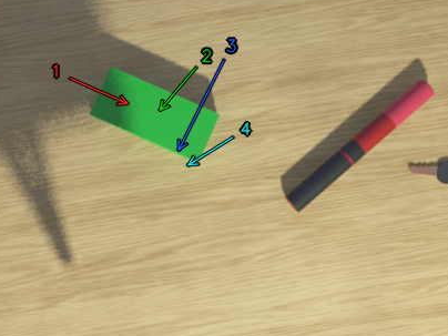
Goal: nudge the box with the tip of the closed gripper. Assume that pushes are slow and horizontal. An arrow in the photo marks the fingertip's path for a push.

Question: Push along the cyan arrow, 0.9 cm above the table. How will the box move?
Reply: It slides, and turns clockwise by about 20° (seen from above).
